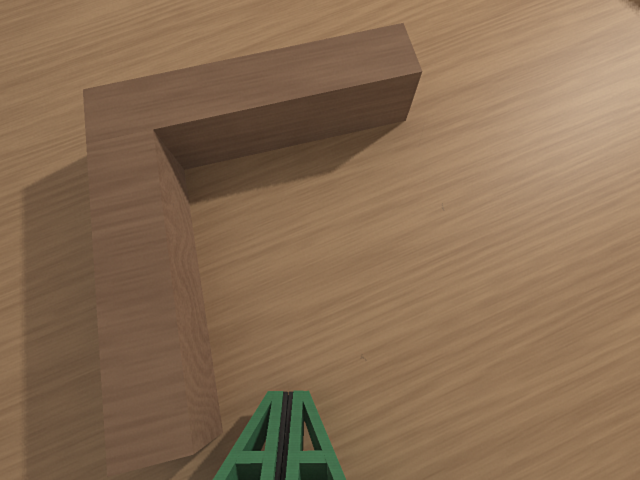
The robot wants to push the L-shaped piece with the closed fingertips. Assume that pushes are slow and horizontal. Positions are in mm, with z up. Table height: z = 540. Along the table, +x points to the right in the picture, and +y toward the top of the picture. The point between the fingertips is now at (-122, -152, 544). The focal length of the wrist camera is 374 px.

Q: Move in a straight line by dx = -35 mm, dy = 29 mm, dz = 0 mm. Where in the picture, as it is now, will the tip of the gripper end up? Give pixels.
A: (169, 287)

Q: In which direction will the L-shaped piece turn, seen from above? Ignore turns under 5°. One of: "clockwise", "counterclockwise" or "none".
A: clockwise
